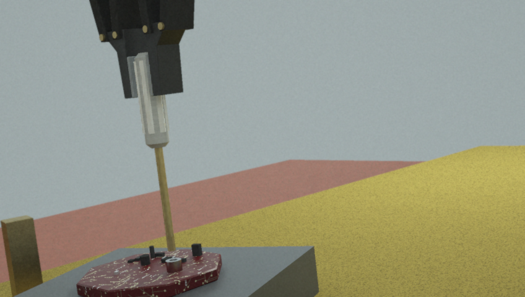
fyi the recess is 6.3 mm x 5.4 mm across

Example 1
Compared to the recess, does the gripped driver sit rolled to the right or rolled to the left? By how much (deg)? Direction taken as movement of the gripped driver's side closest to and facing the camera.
Unclear from this view: somewhere between 24 degrees left and 34 degrees right. A closer look or another angle would help.

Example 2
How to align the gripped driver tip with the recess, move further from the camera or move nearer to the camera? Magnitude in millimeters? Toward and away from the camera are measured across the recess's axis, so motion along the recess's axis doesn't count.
Unclear from this view: somewhere between 4.0 mm nearer and 9.0 mm further. A closer look or another angle would help.
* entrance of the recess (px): [173, 259]
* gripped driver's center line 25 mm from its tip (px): [167, 214]
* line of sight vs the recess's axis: 77 degrees
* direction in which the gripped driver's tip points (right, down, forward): [0.12, 0.99, 0.10]
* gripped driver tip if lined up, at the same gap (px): [172, 250]
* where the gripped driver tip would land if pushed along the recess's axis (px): [173, 259]
